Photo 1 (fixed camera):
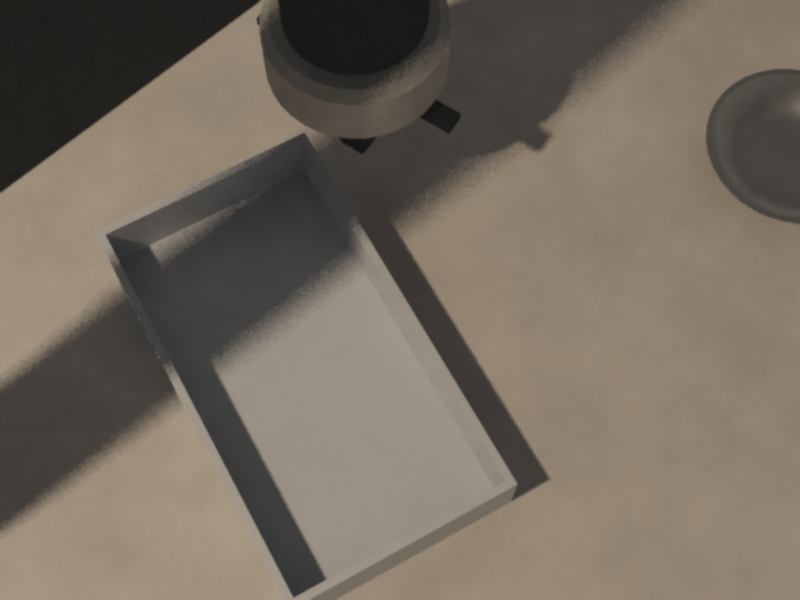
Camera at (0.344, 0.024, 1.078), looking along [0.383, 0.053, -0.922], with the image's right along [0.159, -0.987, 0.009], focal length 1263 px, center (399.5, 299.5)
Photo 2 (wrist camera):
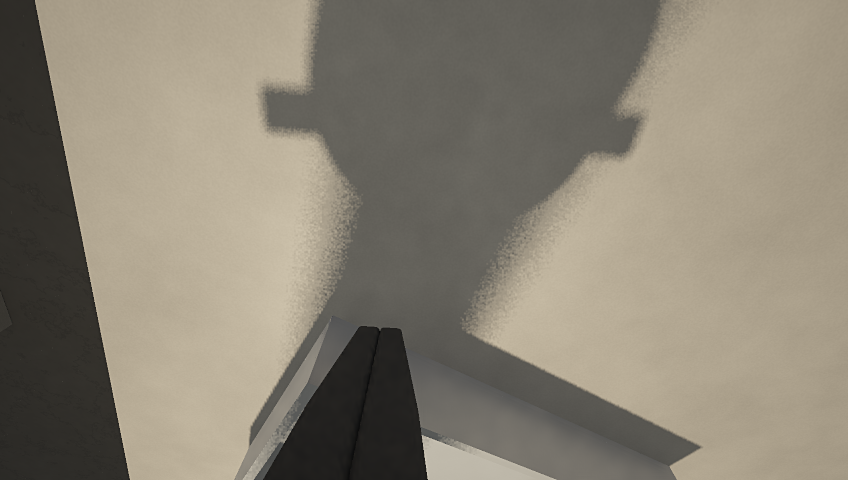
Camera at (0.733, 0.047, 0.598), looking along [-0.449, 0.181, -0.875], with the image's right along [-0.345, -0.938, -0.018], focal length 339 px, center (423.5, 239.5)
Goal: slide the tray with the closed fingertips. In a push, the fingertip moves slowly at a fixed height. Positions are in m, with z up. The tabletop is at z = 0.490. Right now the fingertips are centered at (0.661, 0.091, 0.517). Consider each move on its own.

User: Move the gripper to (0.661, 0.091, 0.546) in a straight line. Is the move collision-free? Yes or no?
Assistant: Yes

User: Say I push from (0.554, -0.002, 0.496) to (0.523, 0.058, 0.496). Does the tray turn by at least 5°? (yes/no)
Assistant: yes

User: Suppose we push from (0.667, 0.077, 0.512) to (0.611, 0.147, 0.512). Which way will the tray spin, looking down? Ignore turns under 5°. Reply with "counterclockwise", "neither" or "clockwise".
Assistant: counterclockwise

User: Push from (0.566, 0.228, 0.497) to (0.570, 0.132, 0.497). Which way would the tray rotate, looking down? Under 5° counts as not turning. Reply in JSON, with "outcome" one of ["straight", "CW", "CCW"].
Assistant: {"outcome": "CW"}

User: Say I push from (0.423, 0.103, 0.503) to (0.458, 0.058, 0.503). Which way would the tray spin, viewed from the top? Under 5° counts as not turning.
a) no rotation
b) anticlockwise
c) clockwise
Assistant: b

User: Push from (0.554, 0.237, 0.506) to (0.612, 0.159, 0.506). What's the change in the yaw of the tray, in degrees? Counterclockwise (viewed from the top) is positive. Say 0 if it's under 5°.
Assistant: -24

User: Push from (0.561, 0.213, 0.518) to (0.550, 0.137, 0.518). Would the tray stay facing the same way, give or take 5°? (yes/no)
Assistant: no

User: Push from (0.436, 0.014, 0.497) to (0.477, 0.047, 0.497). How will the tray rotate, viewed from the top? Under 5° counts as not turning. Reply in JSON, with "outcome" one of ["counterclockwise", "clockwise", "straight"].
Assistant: {"outcome": "straight"}

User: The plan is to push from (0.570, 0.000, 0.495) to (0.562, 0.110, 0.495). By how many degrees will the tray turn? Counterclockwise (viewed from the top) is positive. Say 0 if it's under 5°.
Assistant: 23

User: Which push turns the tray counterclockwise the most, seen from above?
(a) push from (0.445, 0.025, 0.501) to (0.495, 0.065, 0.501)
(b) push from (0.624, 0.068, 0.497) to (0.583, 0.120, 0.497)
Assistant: (b)

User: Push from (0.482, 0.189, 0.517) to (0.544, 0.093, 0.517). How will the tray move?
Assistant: It slides along with almost no turn.

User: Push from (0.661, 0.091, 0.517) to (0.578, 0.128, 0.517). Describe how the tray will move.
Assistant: It slides, and turns counterclockwise by about 25° (seen from above).
